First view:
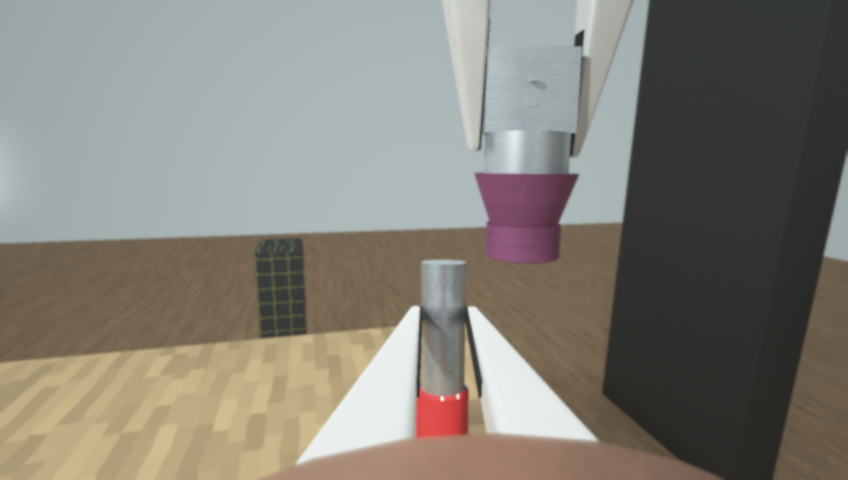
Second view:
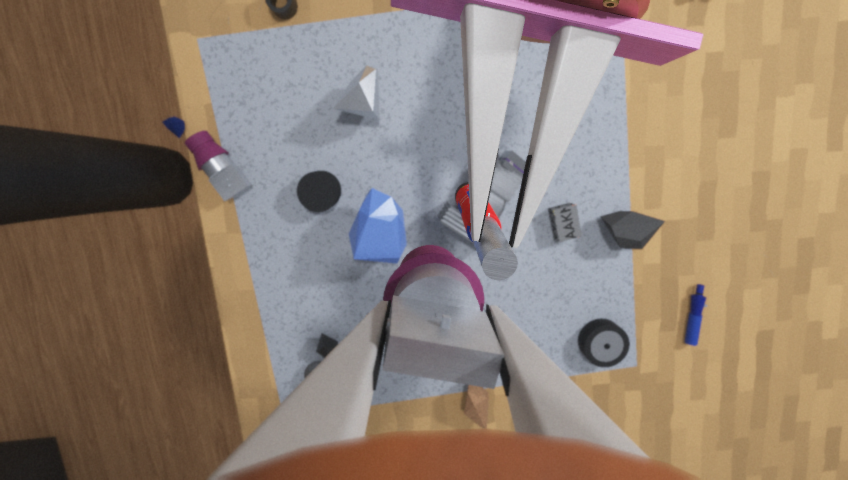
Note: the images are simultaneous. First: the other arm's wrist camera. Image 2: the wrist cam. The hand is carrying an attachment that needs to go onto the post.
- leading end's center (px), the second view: (429, 274)
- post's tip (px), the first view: (443, 262)
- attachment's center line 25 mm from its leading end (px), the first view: (525, 174)
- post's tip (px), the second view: (499, 264)
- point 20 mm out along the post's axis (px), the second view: (511, 289)
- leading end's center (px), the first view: (521, 255)
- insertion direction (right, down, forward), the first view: [-0.01, 1.00, 0.05]

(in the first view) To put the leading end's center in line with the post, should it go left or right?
left

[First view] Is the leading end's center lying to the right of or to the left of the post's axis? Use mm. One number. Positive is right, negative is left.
23.3
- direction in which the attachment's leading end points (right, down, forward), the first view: [-0.01, 0.99, 0.17]
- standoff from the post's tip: 1.3 mm
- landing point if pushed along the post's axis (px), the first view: (521, 260)

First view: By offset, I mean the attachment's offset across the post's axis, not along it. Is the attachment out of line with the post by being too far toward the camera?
No
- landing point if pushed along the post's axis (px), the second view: (429, 273)

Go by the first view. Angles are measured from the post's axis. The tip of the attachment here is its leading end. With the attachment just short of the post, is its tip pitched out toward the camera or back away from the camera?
Back away from the camera

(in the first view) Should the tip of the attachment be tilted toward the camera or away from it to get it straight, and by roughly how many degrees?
Toward the camera, 6°
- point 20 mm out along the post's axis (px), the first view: (444, 193)

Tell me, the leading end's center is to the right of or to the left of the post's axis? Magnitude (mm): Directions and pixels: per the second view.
25.7 mm left
